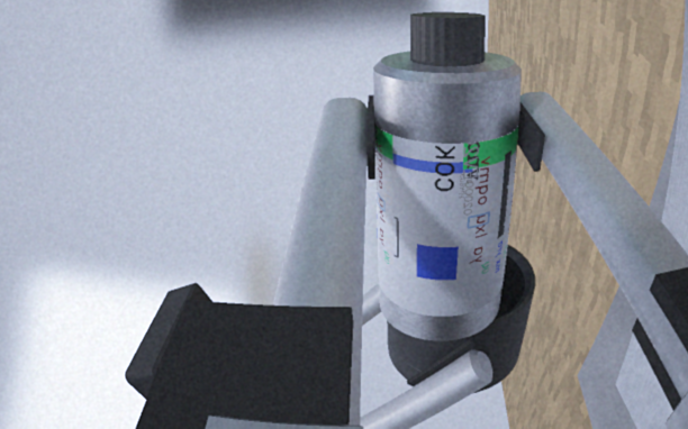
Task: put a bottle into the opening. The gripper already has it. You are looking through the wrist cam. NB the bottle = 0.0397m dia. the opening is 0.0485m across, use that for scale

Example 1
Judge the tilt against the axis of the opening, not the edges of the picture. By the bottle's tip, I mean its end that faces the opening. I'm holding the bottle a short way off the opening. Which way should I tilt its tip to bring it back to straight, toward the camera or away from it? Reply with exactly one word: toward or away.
away
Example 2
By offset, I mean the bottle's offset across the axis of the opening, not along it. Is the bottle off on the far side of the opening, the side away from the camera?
No
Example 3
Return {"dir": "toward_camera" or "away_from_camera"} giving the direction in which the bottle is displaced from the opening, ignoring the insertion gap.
{"dir": "toward_camera"}
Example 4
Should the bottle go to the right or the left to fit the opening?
It should go to the right.
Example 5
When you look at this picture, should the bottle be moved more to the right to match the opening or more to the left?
right
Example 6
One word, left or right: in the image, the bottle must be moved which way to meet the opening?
right
